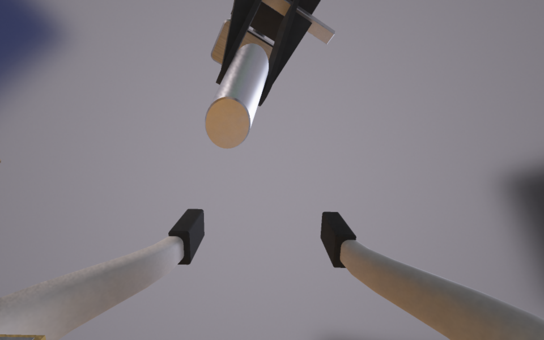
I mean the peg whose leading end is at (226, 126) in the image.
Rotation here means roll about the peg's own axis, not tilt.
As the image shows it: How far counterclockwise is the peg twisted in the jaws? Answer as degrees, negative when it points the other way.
9

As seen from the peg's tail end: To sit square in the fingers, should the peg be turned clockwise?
No
